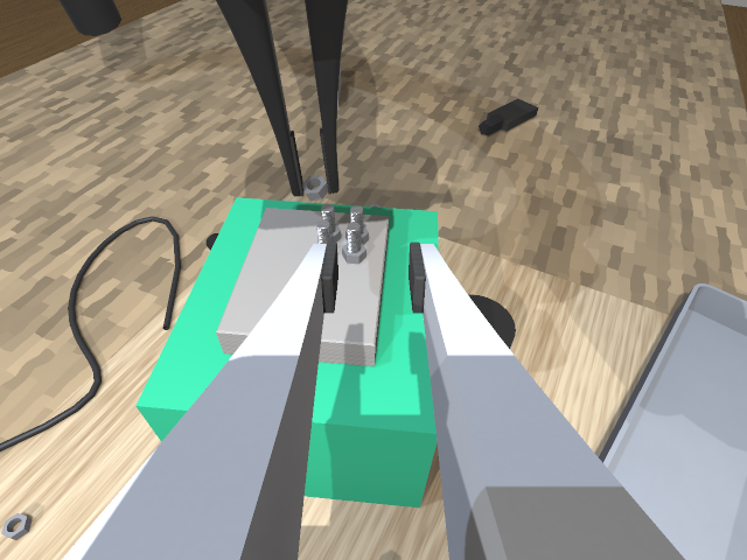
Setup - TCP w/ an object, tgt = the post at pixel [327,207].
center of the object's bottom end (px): x=317, y=191
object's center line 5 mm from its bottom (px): x=313, y=184
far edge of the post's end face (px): x=327, y=203
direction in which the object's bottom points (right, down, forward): [0.22, 0.48, 0.85]
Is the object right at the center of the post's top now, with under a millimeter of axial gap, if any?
no
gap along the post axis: 9.9 mm
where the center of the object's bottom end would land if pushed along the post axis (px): x=319, y=210
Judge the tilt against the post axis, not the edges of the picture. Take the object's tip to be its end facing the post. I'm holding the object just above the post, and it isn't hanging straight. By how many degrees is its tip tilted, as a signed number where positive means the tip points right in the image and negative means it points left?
15°
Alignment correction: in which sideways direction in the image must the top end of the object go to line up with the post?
Right
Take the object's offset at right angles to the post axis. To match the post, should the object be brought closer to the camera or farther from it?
Farther
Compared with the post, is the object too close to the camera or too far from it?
Too close
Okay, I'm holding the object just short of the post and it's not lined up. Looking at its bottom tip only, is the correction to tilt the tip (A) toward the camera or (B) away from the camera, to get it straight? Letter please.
A
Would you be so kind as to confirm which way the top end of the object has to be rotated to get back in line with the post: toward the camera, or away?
Away
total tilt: 19°
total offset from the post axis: 4.2 mm
